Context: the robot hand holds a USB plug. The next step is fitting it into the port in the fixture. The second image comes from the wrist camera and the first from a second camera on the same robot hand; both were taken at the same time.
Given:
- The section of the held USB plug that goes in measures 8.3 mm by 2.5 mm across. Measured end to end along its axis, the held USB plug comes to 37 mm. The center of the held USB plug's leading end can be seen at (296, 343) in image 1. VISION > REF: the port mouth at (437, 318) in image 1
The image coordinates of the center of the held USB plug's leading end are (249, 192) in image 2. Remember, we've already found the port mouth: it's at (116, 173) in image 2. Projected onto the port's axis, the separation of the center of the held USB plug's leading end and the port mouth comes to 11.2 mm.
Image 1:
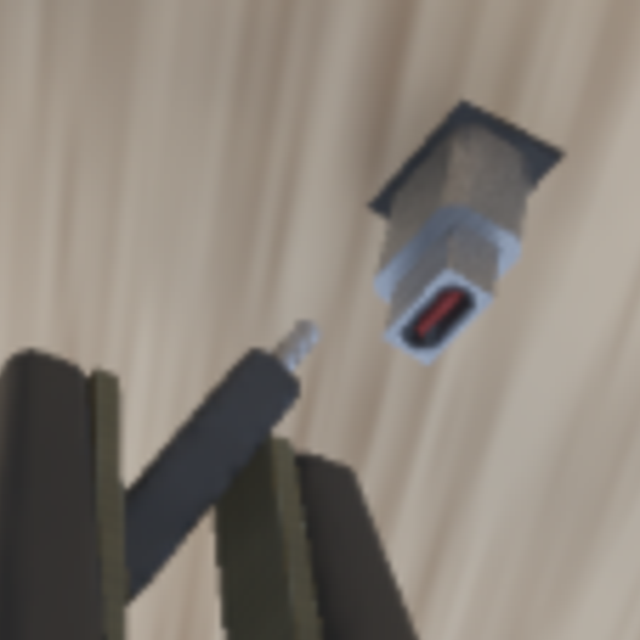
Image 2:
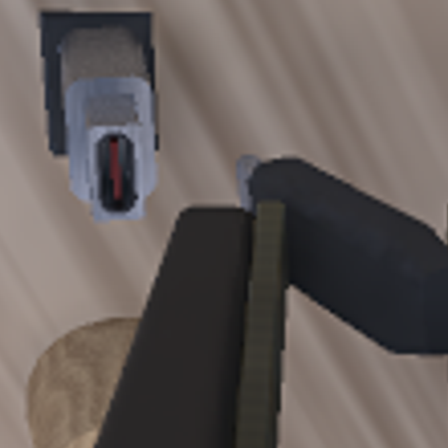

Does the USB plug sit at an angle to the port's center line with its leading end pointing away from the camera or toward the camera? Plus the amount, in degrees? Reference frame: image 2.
Away, 9°
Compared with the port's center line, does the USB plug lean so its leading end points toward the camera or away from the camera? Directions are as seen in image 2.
Away
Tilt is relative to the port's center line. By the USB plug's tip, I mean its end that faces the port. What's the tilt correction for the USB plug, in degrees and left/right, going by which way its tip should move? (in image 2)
17° right
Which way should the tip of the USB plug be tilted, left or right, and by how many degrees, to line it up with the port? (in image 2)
Right, 17 degrees
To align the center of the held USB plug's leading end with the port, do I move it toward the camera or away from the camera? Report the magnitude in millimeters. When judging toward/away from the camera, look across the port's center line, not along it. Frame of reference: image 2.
Away, 1 mm
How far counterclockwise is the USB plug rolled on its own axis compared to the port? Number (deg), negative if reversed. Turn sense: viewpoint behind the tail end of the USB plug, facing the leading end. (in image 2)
1
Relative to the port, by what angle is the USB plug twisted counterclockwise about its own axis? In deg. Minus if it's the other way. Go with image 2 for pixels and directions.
1
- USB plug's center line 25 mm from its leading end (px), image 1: (148, 521)
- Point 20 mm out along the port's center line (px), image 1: (412, 462)
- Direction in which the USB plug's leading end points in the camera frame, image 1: [0.51, -0.47, 0.72]
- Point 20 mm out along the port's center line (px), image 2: (132, 272)
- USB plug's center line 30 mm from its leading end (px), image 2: (399, 283)
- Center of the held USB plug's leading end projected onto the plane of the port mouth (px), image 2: (232, 143)
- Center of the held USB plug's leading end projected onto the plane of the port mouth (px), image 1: (316, 268)
